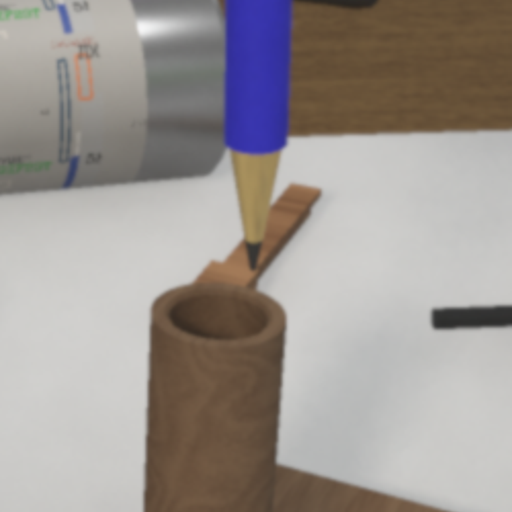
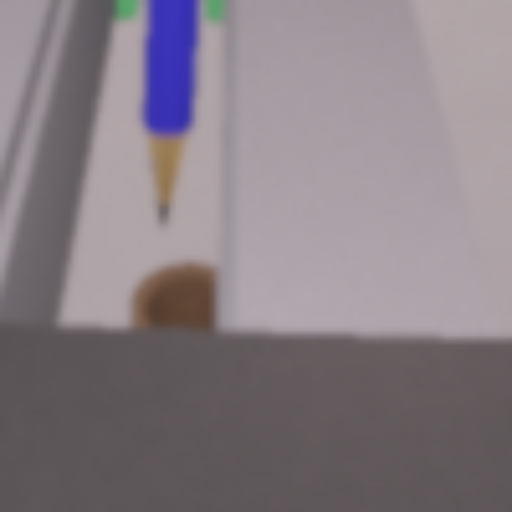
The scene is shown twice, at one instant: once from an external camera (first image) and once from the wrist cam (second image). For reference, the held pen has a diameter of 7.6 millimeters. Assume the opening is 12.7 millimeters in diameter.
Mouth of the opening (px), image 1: [218, 313]
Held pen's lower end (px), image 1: [253, 269]
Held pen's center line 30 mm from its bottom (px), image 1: [257, 45]
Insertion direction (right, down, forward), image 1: [0.04, 0.91, 0.41]
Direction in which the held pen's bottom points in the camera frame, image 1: [0.08, 0.91, 0.40]
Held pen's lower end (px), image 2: [163, 225]
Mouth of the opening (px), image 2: [190, 305]
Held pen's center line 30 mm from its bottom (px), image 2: [171, 42]
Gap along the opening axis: 9.4 mm
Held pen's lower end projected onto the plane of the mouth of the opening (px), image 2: [162, 280]
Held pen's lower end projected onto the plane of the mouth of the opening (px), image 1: [248, 335]
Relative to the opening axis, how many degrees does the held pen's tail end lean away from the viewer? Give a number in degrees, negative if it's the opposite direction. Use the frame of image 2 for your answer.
0
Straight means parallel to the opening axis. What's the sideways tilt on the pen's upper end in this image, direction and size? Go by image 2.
Right, 2°
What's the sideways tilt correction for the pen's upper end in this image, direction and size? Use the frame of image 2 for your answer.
Left, 2°
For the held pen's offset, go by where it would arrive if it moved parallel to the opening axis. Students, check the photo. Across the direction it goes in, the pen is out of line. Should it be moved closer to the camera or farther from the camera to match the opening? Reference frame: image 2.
Closer
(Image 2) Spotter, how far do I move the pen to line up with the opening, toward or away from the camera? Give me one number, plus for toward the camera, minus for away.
+5.1 mm
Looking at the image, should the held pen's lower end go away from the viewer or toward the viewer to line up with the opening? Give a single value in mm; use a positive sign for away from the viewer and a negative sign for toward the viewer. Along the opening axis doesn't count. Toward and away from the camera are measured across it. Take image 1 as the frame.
5.1
